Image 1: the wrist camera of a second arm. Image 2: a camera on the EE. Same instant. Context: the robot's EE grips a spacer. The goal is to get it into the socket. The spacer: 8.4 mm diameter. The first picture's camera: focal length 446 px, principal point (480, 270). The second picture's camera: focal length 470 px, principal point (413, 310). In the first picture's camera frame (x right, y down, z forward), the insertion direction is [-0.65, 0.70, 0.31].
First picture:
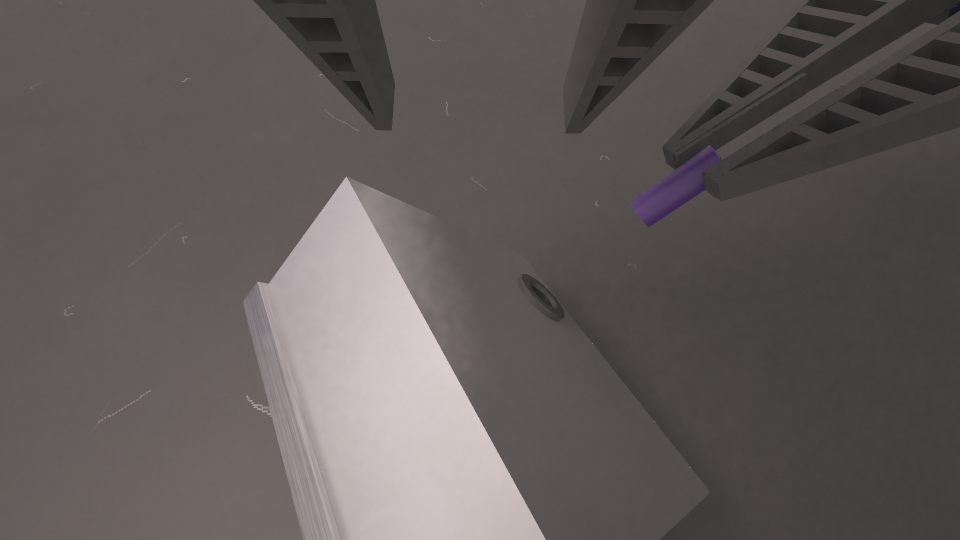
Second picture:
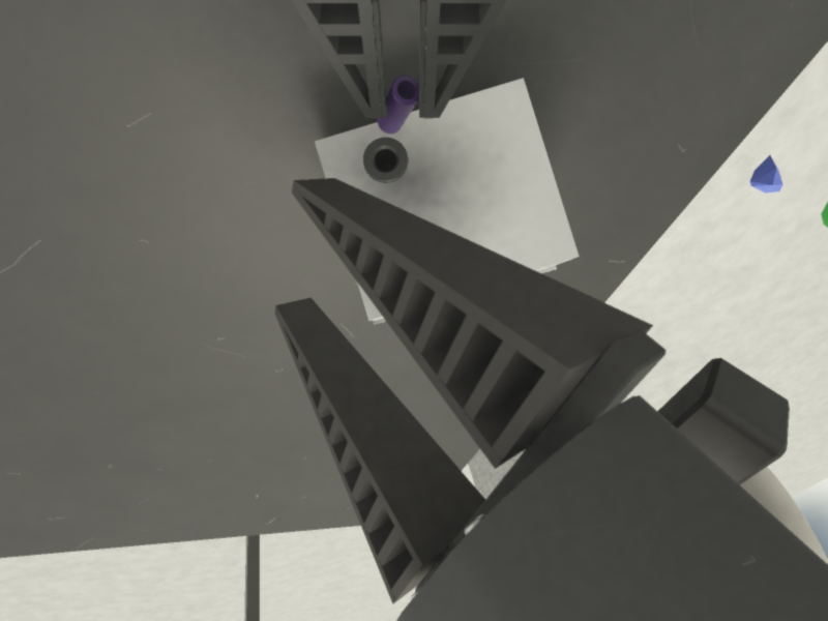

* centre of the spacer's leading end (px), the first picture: (640, 214)
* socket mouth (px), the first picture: (543, 294)
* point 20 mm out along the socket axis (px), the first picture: (592, 246)
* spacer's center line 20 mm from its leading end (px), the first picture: (711, 164)
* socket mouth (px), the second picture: (385, 159)
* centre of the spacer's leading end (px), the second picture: (389, 121)
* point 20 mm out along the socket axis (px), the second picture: (382, 139)
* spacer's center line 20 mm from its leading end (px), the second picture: (404, 93)
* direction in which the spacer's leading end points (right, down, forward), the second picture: [-0.26, -0.01, 0.97]
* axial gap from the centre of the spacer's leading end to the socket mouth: 34.8 mm
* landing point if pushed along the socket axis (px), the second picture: (394, 158)
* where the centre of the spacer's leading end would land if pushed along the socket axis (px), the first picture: (548, 302)

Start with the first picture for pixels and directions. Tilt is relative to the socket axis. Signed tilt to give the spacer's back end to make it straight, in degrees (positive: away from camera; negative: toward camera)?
+11°

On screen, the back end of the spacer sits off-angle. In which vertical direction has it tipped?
Down

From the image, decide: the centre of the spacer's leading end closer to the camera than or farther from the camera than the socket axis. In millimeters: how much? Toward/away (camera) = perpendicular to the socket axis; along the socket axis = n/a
closer, 2.1 mm

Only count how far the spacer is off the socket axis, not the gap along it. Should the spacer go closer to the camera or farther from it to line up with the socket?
Farther
